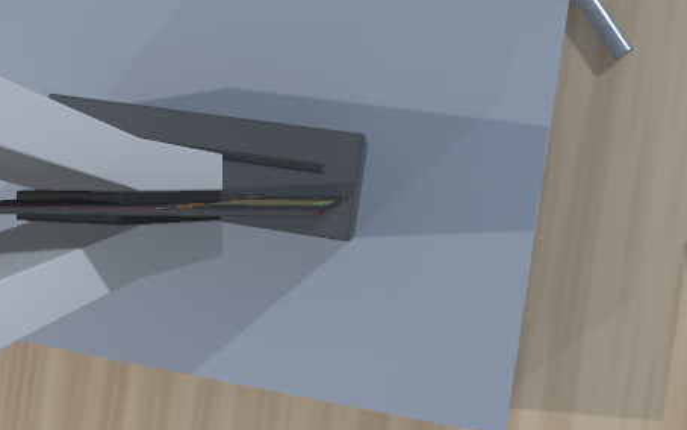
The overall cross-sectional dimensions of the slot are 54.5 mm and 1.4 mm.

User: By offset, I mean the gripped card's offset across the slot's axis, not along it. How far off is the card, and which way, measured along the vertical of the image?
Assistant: 9 mm toward the bottom
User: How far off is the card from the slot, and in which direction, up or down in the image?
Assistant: 9 mm down
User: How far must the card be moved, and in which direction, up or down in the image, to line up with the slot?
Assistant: 9 mm up
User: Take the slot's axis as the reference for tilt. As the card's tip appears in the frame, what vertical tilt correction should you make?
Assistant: Tip tilted down
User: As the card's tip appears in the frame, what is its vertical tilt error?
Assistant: Tip tilted up
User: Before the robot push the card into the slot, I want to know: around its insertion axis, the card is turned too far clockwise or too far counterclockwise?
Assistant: Too far counterclockwise
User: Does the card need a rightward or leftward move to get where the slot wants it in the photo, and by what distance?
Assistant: Leftward, 5 mm
